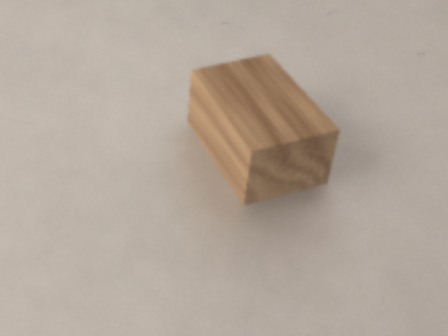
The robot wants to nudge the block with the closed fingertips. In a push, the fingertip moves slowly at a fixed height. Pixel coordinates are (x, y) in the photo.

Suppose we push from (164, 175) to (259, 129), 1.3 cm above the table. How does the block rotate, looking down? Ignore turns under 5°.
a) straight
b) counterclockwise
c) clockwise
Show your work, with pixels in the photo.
In the photo, it goes mostly right.
The center of mass is at (257, 124). Projected to the push's height, it's at (258, 117).
The push's line passes below the center of mass.
Pushing right, below the center of mass, turns it counterclockwise.
Answer: b
